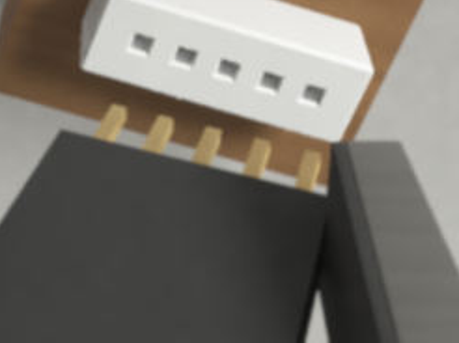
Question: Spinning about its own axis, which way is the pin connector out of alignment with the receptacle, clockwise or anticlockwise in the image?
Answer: It's out anticlockwise.
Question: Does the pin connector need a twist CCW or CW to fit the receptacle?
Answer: It needs an 18° twist CW.
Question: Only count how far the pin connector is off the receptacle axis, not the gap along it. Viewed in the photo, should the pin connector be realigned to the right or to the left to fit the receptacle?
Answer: Right
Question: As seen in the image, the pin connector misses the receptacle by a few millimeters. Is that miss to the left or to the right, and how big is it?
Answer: To the left, 2 mm
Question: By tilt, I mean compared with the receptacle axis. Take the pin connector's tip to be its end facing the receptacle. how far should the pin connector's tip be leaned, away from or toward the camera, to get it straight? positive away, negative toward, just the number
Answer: -8°
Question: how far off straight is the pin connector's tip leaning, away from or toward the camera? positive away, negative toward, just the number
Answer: +8°
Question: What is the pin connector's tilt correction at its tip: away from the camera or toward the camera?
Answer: The tip needs 8° toward the camera.
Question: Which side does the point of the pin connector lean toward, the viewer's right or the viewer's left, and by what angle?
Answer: The viewer's right, 18°
